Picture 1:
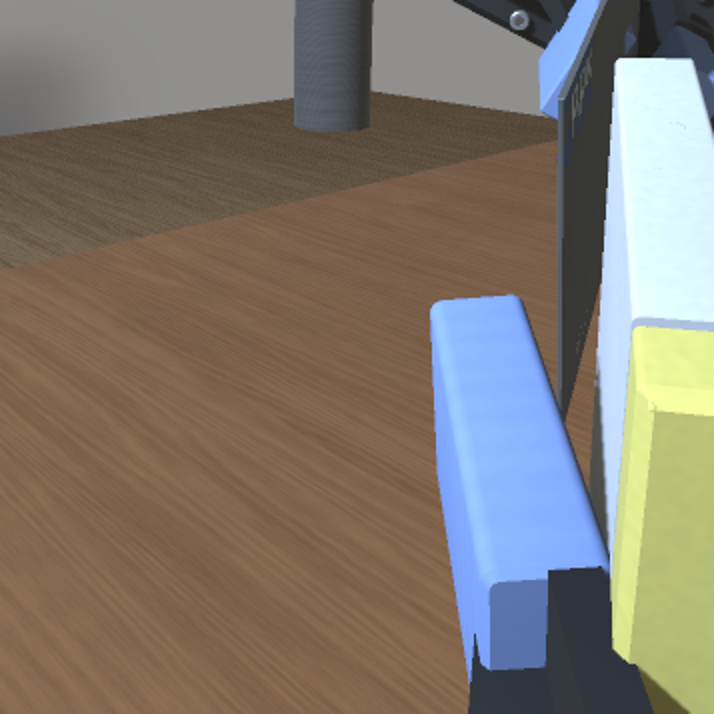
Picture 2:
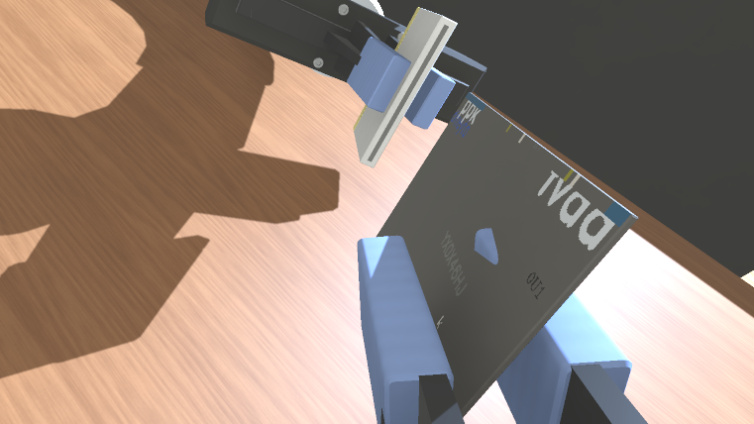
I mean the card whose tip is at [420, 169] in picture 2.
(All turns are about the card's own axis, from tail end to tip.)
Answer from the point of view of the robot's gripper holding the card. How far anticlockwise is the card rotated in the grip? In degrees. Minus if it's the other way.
-32
